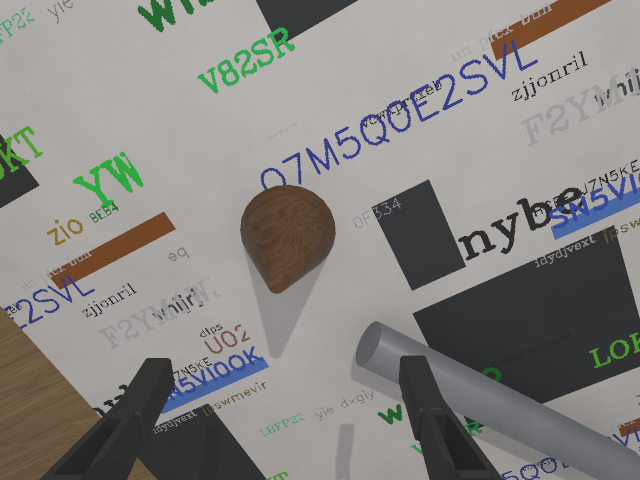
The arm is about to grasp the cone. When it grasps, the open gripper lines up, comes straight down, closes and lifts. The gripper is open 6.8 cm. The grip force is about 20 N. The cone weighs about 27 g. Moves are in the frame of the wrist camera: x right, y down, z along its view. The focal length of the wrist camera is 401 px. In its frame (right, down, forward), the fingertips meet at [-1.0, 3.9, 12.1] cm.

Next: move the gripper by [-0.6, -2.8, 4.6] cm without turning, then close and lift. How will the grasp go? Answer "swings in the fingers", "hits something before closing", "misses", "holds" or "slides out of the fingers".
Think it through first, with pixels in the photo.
Open fingertips: [198, 268] and [361, 267]
Their height above the table: 4.4 cm
Way in: clear.
The fingers overlap it by 1.8 cm from their tips.
Width at the pads: 1.8 cm
Once gripped, the pads press on it about 20° from head-on.
Weight: about 27 g
Center of mass: [285, 243], 0.1 cm horizontally from the middle of where it's gripped
The pads can hold that.
Answer: holds

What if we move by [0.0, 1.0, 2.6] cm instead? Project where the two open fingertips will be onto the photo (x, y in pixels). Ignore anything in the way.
[199, 374] and [384, 372]

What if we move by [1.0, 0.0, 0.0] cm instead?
[205, 371] and [431, 369]

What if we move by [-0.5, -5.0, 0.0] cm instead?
[158, 206] and [384, 204]

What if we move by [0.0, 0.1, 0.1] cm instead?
[175, 374] and [398, 372]

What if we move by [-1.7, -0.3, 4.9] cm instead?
[175, 325] and [335, 324]

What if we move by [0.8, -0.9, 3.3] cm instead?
[226, 319] and [403, 317]

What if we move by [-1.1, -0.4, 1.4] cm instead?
[155, 345] and [356, 343]

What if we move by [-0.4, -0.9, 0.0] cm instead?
[160, 341] and [386, 339]
